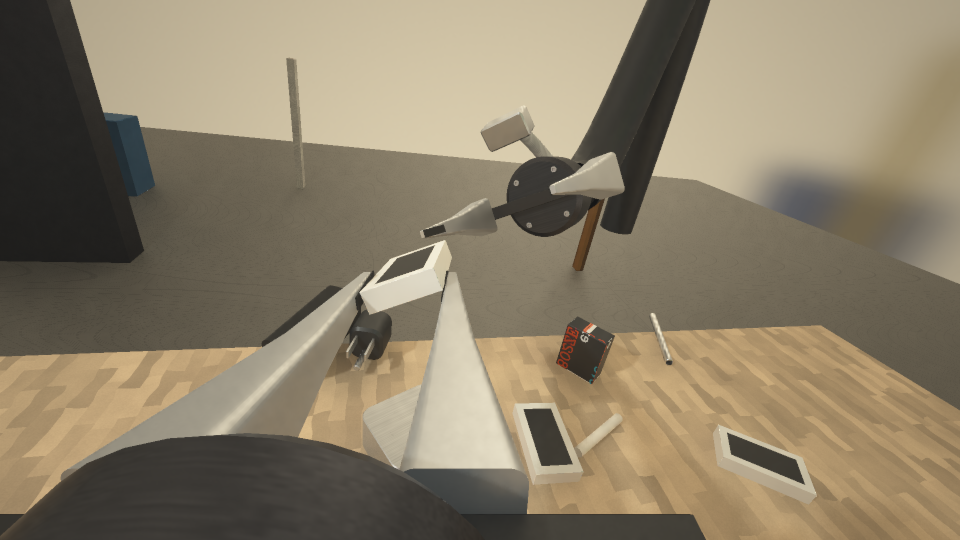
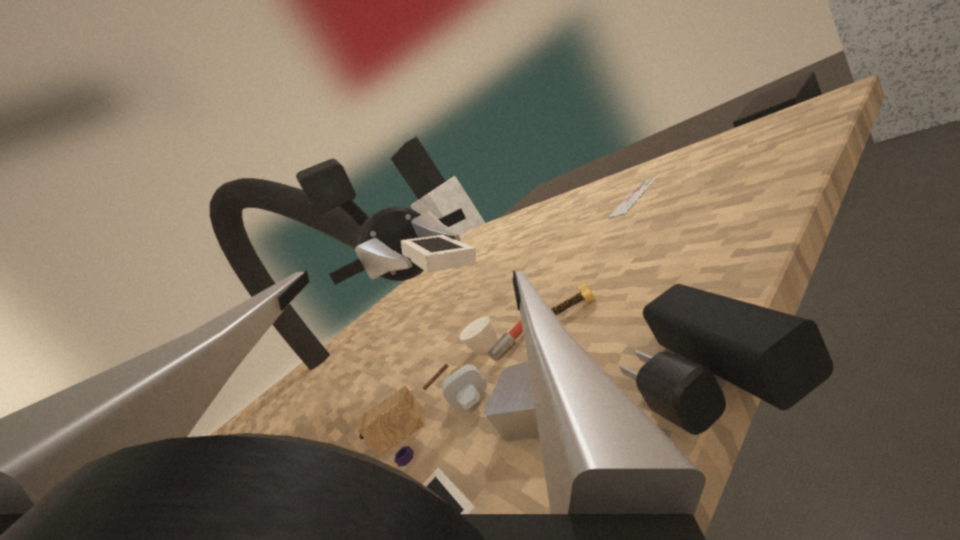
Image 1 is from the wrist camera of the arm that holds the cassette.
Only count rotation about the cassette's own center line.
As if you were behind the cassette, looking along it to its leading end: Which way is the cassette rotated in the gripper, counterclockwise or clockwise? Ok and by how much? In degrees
counterclockwise, 19.2 degrees
